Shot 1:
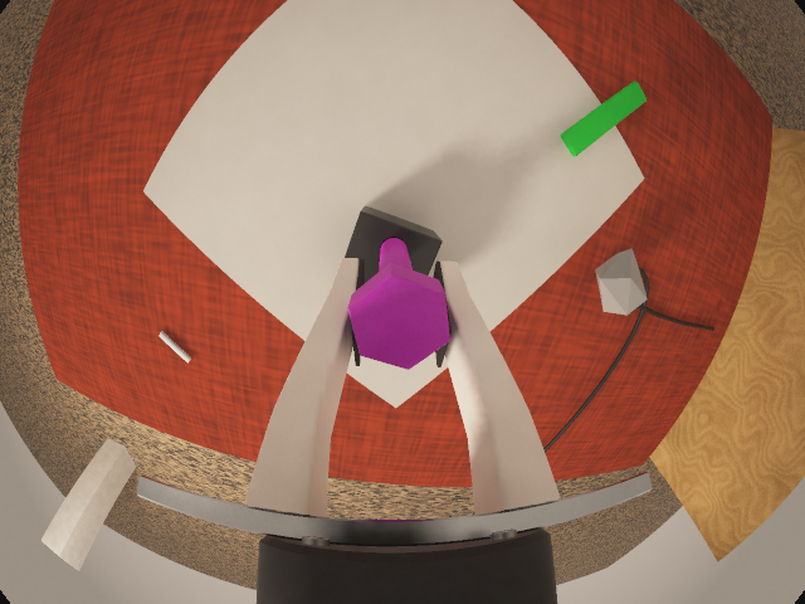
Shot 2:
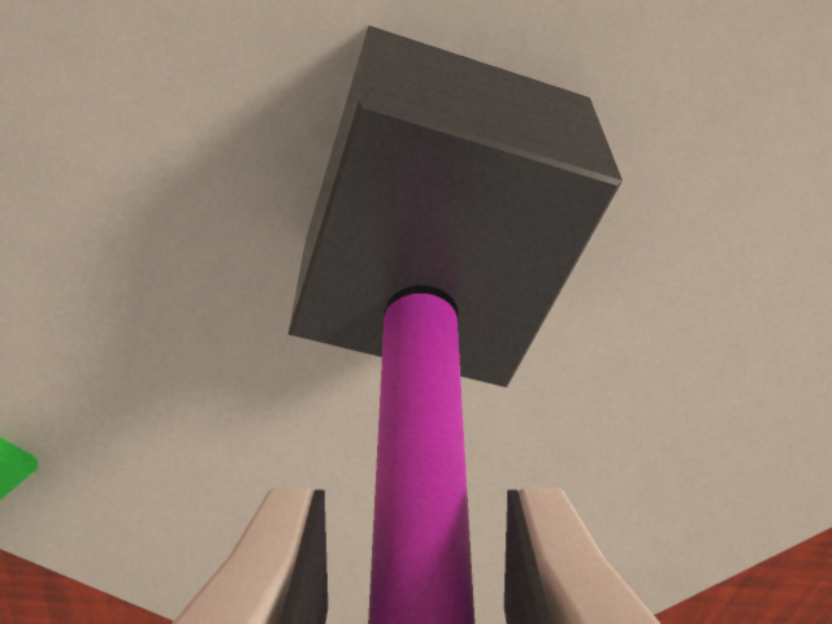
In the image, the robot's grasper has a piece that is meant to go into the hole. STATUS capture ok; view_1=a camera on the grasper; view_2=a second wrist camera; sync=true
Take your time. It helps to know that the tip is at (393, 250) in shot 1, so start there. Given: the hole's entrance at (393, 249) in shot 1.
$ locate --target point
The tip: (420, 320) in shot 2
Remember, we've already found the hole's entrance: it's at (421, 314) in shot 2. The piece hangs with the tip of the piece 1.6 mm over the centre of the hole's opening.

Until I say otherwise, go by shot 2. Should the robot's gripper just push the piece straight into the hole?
Yes. It's lined up and straight, so slide it straight in.
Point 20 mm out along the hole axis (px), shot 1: (394, 259)
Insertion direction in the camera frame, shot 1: [-0.05, -0.39, 0.92]
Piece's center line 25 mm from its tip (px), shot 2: (420, 417)
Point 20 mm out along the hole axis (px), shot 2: (421, 388)
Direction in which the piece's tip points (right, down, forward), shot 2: [0.00, -0.63, 0.78]
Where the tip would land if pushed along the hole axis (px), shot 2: (420, 315)
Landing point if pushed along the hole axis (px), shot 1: (393, 249)
